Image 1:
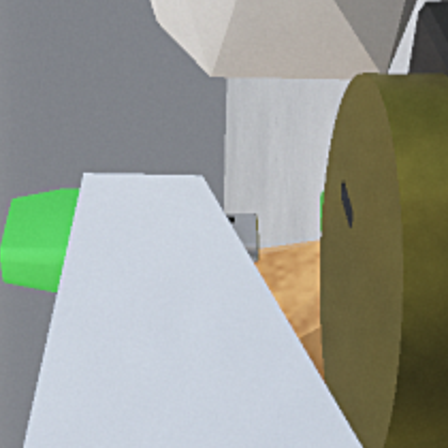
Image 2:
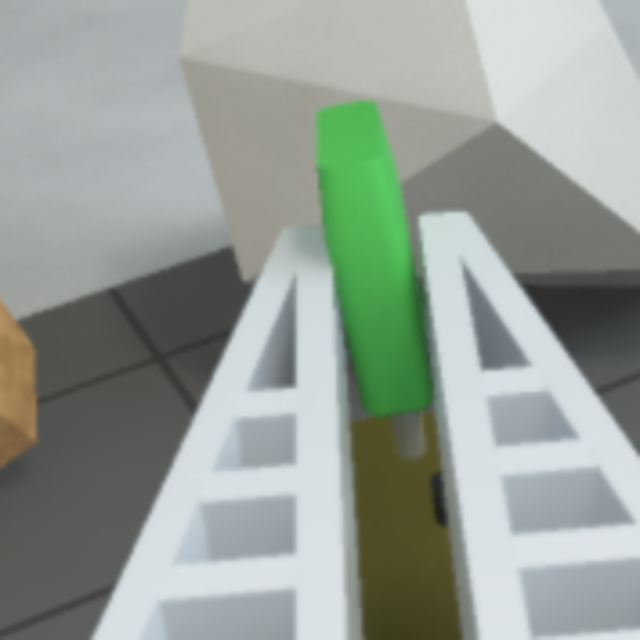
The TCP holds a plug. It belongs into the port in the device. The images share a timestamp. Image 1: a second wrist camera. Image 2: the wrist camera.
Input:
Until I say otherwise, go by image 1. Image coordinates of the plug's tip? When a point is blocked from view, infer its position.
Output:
(258, 237)
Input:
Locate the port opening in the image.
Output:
(346, 203)
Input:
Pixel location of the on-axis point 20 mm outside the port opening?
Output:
(180, 203)
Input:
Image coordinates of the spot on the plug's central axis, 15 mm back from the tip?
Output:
(132, 238)
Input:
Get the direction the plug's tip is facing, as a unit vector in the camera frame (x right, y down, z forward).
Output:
[1.00, -0.01, -0.06]
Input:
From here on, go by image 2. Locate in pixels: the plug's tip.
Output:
(410, 434)
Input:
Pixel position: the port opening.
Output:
(446, 498)
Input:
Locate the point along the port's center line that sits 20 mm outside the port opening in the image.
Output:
(423, 325)
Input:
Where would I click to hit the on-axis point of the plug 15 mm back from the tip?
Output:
(380, 292)
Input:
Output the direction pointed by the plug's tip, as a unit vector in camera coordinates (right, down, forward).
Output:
[0.17, 0.83, 0.53]
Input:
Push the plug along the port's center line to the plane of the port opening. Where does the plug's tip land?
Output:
(423, 524)
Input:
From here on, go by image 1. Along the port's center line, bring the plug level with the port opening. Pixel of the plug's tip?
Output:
(348, 237)
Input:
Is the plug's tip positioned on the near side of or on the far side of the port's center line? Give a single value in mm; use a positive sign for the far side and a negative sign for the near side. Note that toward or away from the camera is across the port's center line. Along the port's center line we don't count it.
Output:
-1.5
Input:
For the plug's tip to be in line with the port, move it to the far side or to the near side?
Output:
Far side
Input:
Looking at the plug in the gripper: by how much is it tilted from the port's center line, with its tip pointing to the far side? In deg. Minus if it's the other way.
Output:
-4
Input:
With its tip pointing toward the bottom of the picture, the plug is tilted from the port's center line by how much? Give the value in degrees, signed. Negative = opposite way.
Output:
-1
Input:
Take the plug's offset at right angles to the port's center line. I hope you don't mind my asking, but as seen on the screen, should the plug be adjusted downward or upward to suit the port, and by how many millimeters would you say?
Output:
Upward, 4.0 mm
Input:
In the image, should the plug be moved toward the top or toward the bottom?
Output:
Top
